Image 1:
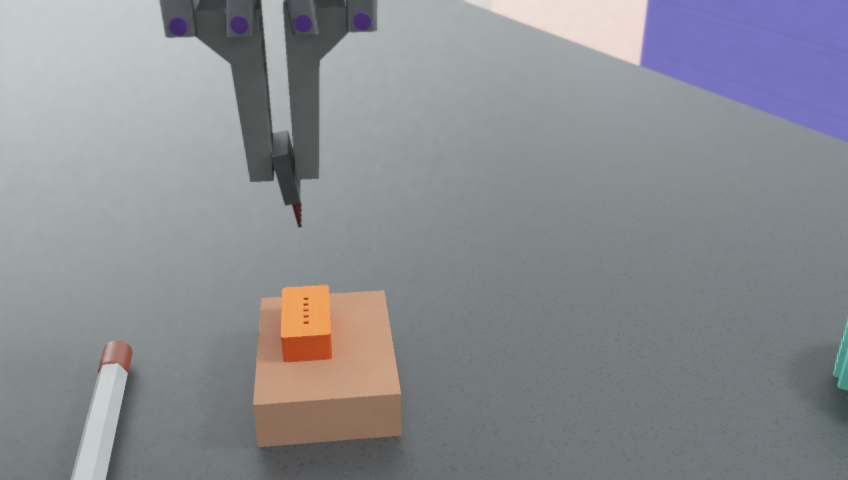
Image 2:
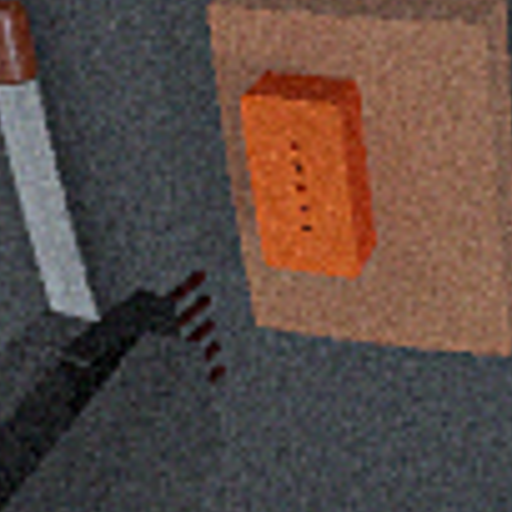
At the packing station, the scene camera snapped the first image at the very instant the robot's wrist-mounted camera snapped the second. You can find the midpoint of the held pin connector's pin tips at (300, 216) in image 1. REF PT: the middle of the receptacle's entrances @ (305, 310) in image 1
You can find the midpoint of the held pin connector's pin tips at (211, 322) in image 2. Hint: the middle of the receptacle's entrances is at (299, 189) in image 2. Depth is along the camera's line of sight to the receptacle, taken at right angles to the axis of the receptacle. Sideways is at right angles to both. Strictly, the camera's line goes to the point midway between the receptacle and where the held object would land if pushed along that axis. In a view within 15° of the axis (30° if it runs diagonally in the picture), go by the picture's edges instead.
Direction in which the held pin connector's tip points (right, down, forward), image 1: [0.18, 0.86, 0.47]
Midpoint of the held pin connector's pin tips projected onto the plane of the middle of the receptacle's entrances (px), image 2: (303, 196)
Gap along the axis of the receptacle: 33.5 mm
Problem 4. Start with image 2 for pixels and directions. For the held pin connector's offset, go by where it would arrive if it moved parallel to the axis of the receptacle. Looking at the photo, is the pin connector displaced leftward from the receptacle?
No
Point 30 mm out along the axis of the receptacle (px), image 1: (299, 225)
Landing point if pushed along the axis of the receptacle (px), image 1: (307, 311)
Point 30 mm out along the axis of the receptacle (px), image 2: (218, 299)
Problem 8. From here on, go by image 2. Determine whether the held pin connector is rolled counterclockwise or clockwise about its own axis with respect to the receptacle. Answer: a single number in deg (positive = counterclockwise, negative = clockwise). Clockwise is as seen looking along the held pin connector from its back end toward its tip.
0
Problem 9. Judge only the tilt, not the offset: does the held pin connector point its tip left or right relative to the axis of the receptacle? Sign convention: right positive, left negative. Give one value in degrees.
8
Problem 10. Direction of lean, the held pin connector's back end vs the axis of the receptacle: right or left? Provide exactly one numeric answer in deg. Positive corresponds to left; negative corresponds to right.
8
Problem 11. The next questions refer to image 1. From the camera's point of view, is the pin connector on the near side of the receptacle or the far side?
The near side.
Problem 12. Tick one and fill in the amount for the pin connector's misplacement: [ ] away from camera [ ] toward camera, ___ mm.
Toward camera, 1.1 mm
